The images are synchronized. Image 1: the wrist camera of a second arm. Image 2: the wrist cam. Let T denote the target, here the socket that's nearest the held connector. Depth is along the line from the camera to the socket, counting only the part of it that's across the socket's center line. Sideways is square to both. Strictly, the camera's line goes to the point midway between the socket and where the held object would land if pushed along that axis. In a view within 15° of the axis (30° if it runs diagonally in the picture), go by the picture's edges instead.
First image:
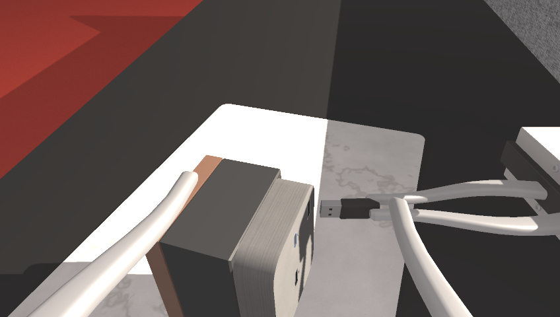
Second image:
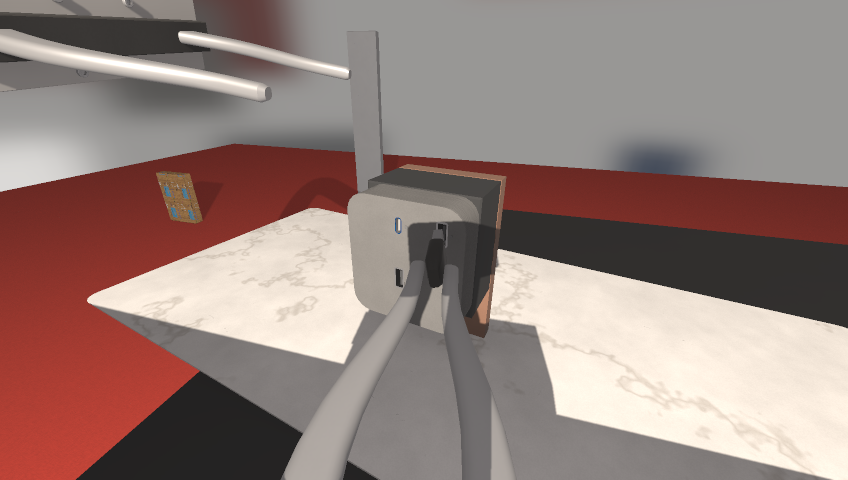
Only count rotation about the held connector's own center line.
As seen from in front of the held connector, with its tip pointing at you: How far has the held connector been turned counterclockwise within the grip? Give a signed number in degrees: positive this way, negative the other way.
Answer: -14
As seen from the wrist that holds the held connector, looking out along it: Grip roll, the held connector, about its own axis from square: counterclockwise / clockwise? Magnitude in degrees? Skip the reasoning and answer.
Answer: counterclockwise, 14°
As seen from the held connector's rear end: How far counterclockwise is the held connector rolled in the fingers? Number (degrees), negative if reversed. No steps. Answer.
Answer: 14
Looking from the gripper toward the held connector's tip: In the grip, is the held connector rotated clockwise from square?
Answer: no
